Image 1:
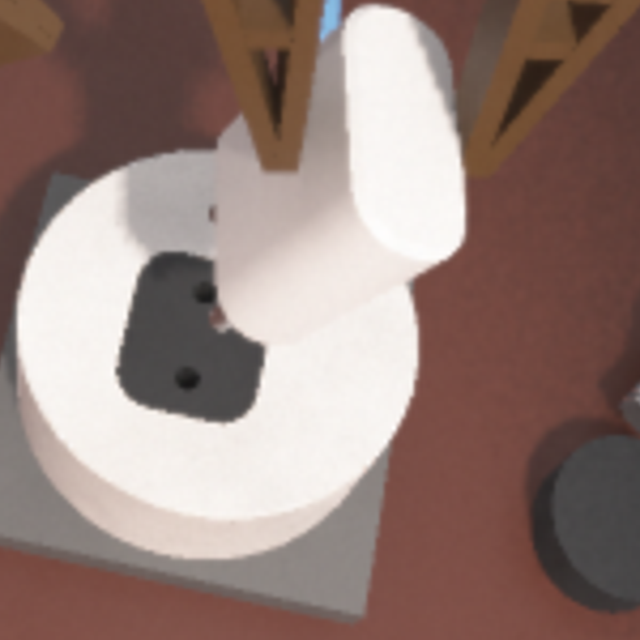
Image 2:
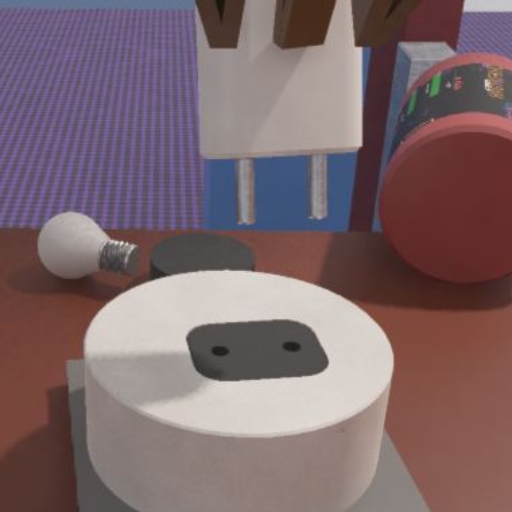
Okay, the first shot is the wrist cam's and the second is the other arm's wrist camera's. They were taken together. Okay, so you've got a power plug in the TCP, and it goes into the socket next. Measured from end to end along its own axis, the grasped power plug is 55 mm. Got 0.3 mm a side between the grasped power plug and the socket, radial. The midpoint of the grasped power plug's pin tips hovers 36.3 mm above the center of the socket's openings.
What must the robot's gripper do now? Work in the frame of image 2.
Tilt the power plug's upper end 5.4° right and 19.0° to the near side, pivoting on its tip. Turn it 11.8° clockwise, as seen from its upper end. Move the power plug 3.9 mm left and 0.9 mm to the near side. Then slide it straight in.
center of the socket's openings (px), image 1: x=196, y=334
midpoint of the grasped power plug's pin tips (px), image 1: x=218, y=267
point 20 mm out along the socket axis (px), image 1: x=210, y=289
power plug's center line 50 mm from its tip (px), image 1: x=387, y=139
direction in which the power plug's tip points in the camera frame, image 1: [-0.44, 0.18, 0.88]
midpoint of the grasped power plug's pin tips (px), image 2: x=282, y=220
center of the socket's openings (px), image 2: x=256, y=348
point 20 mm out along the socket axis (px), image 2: x=261, y=281
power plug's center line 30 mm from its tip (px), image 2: x=280, y=92
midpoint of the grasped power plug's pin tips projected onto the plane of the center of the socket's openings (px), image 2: x=271, y=348
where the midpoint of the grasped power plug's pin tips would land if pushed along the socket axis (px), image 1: x=192, y=352
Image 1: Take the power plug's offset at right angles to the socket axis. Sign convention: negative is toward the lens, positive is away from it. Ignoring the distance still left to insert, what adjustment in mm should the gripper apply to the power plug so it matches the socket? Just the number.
4.0
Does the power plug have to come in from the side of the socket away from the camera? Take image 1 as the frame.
No
